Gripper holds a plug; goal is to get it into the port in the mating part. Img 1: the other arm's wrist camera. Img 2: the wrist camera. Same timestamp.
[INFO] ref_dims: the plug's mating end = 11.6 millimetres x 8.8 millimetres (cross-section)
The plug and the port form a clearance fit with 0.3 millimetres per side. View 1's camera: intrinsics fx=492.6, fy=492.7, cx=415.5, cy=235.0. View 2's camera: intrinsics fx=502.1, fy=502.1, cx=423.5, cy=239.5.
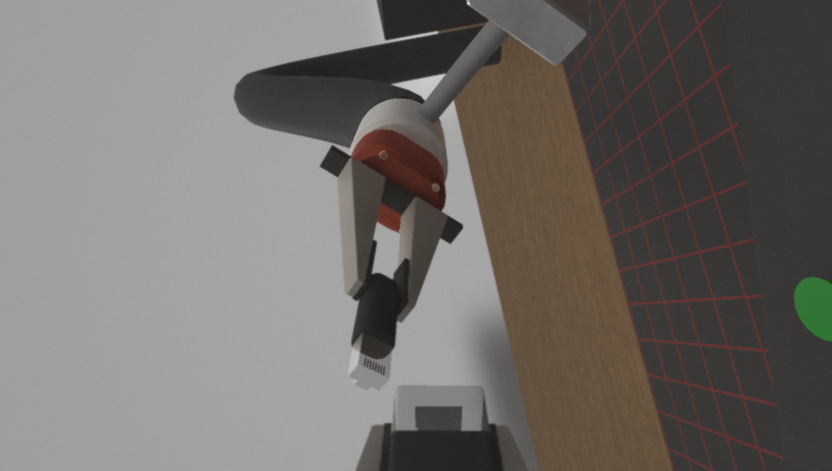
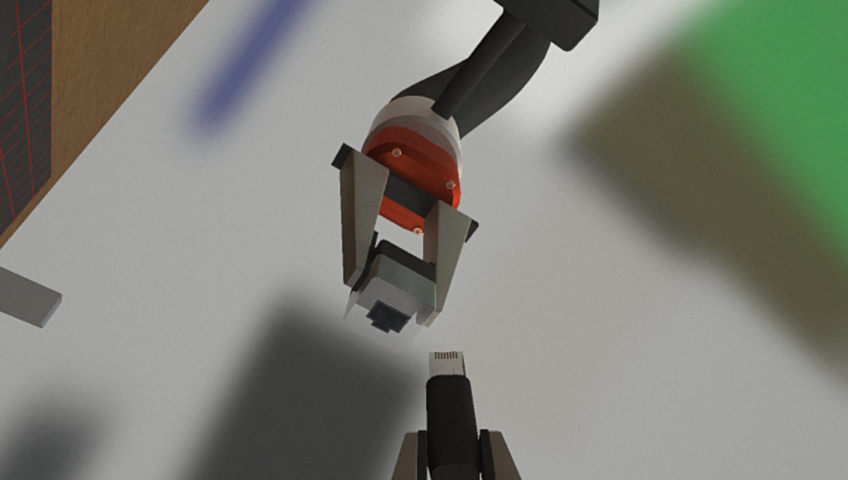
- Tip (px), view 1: (368, 377)
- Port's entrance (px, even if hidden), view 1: (438, 417)
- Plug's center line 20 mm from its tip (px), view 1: (374, 334)
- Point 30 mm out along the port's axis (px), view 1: (436, 351)
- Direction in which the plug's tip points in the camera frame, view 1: [-0.02, 0.51, -0.86]
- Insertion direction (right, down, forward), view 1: [-0.01, 0.44, -0.90]
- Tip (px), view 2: (445, 359)
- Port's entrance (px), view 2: (388, 316)
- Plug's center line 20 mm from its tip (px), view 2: (449, 400)
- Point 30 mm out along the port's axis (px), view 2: (380, 376)
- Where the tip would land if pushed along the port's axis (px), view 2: (445, 336)
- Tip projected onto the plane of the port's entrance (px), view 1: (364, 407)

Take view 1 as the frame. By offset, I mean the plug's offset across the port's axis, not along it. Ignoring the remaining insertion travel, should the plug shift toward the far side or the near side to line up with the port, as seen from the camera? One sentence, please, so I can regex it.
It should shift toward the far side.

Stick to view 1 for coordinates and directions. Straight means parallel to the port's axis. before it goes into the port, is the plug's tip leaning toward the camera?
no

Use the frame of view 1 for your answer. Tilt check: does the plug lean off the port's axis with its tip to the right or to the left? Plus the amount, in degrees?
0°

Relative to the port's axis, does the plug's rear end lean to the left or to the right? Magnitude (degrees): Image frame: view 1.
0°

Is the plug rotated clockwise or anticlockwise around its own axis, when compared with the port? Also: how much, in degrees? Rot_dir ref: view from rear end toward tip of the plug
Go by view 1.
34° anticlockwise

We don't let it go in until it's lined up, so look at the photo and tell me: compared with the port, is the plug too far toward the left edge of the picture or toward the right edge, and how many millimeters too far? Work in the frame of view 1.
Toward the left edge, 22.1 mm

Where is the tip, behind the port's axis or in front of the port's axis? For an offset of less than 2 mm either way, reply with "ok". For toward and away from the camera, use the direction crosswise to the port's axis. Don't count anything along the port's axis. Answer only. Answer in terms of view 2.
Behind

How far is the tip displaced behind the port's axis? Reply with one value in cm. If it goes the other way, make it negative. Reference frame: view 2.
0.73
